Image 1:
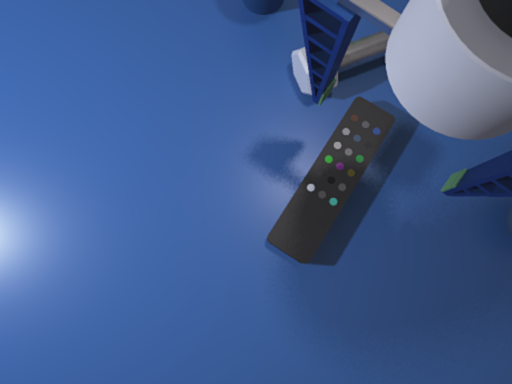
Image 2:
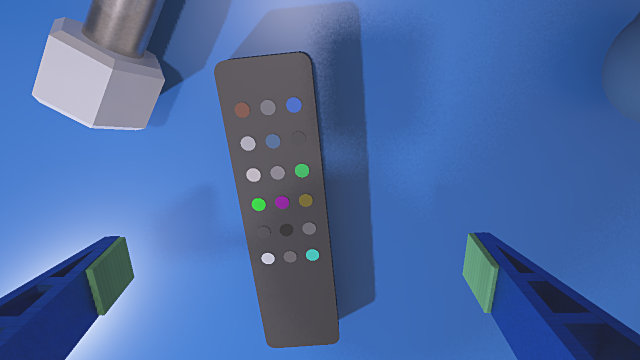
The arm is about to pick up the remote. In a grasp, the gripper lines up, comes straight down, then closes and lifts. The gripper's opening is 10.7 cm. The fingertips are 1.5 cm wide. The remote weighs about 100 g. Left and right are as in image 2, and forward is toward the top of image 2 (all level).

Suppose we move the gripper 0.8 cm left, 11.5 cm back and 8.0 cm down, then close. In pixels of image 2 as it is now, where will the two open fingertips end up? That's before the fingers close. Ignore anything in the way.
[211, 344] and [381, 343]

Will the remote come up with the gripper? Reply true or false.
false

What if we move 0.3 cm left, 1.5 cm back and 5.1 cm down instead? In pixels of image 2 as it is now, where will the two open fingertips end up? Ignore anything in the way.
[183, 223] and [414, 221]

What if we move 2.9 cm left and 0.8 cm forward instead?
[33, 235] and [373, 231]

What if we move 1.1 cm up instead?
[113, 276] and [477, 273]

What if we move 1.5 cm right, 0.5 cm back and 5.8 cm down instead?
[223, 199] and [451, 196]
